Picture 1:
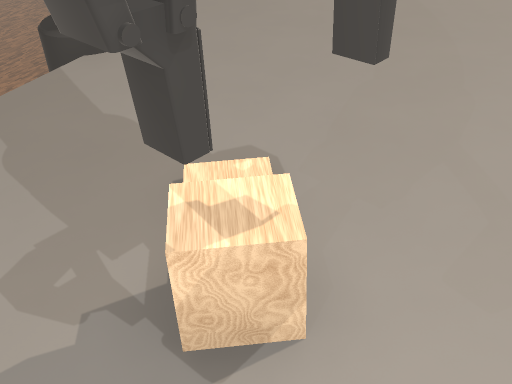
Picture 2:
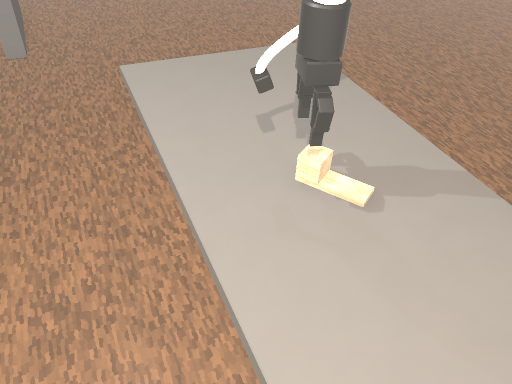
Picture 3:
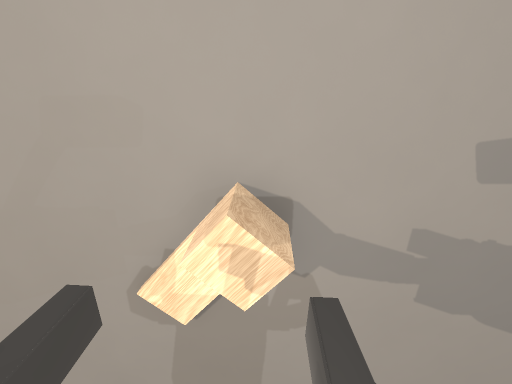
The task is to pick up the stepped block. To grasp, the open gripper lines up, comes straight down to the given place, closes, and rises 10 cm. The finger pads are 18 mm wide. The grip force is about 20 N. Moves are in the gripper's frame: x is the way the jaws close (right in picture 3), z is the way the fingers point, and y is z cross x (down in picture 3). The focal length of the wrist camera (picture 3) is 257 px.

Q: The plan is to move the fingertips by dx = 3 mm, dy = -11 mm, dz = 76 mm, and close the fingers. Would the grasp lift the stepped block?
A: No.

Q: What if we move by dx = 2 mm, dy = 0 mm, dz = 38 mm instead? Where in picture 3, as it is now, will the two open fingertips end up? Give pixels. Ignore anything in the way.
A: (150, 245) and (300, 252)

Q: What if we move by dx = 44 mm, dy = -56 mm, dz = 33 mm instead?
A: (232, 136) and (426, 142)
